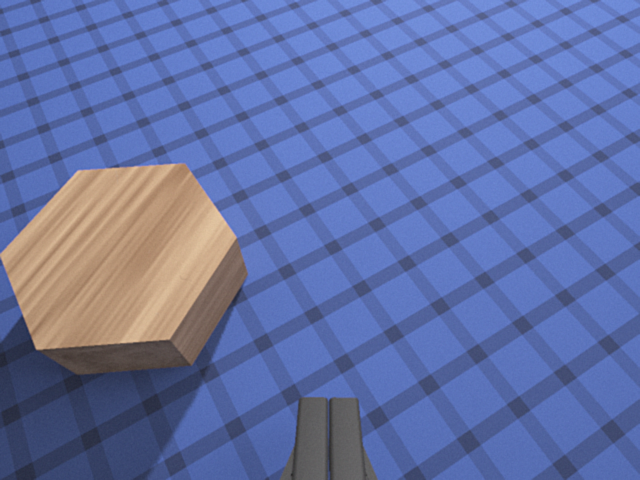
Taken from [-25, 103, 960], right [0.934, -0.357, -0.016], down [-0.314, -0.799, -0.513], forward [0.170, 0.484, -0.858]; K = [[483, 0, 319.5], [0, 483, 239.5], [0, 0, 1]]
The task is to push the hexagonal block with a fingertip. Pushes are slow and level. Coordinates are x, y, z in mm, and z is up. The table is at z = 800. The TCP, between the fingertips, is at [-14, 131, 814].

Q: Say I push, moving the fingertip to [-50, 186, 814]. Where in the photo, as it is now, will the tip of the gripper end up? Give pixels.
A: [168, 291]

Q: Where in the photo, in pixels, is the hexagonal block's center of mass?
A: [133, 265]

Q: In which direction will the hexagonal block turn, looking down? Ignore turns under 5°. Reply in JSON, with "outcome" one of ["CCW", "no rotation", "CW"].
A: {"outcome": "no rotation"}
